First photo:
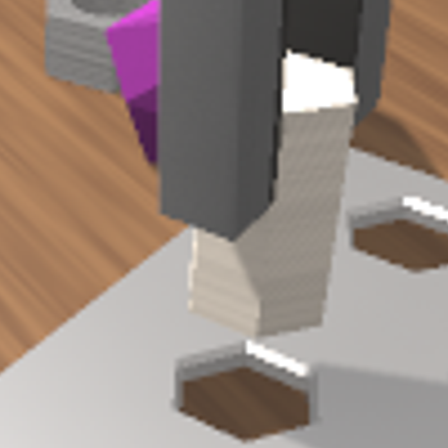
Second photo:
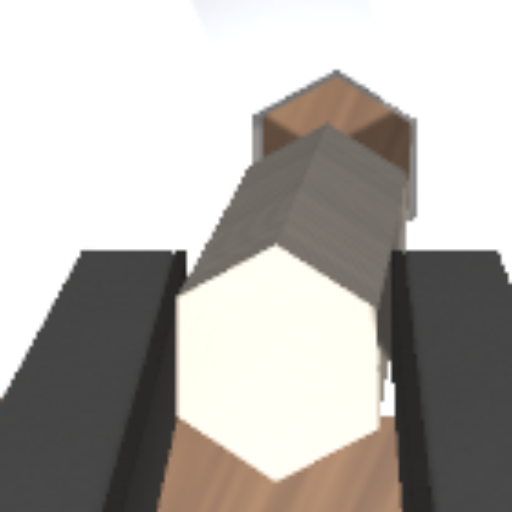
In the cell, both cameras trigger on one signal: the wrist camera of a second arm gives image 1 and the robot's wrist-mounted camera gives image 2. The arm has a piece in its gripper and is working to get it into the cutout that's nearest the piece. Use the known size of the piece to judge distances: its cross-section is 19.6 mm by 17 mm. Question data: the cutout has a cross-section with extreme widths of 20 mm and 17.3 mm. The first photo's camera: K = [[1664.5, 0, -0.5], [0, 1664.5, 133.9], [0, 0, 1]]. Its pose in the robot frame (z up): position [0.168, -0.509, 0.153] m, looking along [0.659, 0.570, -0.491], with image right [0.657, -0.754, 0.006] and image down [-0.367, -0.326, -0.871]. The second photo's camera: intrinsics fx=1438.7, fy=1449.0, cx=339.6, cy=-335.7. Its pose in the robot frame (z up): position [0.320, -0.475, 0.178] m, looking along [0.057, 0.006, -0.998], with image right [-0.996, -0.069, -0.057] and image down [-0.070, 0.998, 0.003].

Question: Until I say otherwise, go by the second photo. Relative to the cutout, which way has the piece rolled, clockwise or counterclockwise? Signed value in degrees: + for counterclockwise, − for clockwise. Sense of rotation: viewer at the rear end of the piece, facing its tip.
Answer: 1
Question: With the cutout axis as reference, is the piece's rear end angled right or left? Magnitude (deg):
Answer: Left, 4 degrees
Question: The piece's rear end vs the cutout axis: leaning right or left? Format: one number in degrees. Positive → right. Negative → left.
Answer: -4
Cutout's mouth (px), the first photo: (246, 389)
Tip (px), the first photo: (254, 298)
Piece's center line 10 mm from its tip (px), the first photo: (263, 232)
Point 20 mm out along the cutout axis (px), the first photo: (258, 267)
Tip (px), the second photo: (327, 216)
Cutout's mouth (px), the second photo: (334, 166)
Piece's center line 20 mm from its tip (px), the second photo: (297, 301)
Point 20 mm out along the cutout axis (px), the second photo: (322, 235)
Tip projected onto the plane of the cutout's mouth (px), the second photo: (336, 166)
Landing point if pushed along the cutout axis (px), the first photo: (245, 390)
